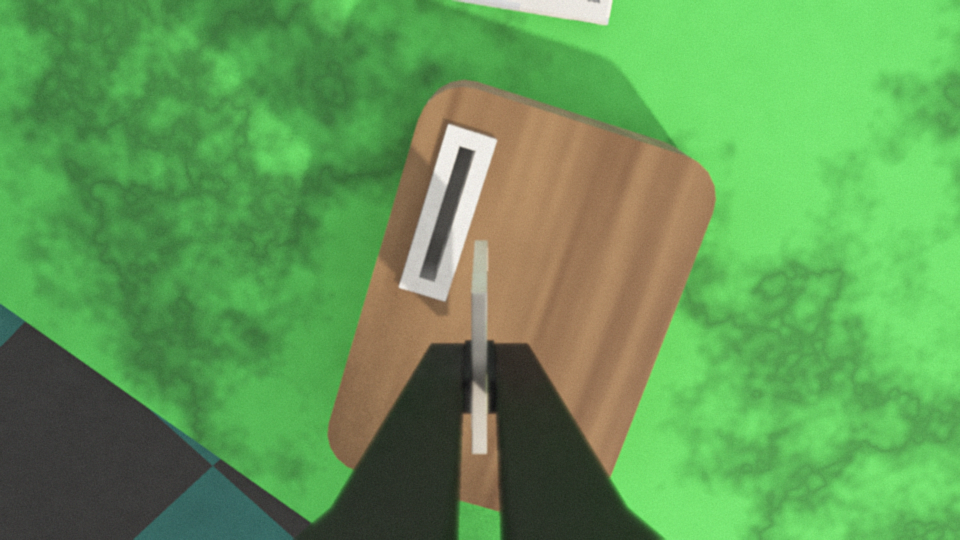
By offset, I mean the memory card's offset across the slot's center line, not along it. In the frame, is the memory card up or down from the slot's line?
It's down from the line in the frame.
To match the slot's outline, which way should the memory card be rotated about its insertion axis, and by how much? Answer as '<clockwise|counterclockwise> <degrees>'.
clockwise 18
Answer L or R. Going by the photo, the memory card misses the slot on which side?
R
